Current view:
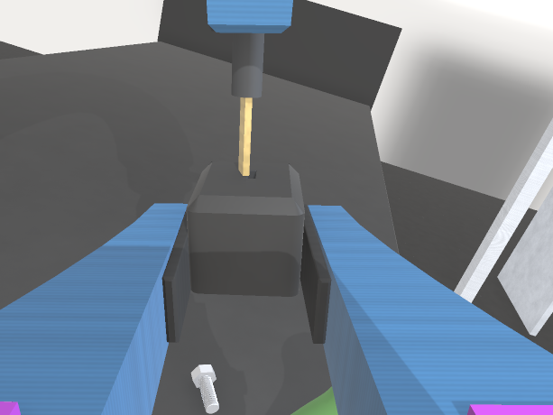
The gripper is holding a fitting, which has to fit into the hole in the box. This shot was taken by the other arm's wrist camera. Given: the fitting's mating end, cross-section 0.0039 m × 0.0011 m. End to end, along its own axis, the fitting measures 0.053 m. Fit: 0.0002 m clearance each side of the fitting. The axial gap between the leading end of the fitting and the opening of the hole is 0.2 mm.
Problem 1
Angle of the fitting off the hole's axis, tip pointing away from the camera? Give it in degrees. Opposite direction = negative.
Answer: -2
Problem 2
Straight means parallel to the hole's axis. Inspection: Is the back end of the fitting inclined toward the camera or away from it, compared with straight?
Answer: The back end is inclined 2° away from the camera.
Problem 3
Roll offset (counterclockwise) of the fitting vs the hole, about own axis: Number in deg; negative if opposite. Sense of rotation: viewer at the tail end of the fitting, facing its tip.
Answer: 15
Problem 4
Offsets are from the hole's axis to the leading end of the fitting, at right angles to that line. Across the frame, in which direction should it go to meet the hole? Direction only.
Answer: right
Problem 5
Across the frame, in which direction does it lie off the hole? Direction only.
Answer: left
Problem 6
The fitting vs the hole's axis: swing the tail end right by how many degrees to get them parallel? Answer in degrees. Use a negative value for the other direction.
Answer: -2
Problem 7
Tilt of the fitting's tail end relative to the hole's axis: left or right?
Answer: right
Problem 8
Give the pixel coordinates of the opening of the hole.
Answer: [251, 174]
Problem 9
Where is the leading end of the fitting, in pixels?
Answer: [243, 172]
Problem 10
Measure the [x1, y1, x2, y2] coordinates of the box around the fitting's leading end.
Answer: [238, 169, 249, 176]
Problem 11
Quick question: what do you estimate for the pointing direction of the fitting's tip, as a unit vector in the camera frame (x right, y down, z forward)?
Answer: [-0.04, 0.92, 0.39]
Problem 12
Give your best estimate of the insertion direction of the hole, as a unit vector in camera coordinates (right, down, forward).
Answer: [-0.02, 0.90, 0.43]
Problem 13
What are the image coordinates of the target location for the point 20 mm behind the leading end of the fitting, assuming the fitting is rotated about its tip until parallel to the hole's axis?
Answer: [244, 53]
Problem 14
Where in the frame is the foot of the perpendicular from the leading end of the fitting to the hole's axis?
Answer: [251, 173]
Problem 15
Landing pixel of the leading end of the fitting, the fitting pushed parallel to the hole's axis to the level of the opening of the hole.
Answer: [243, 174]
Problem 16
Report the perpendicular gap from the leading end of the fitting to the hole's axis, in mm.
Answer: 1 mm
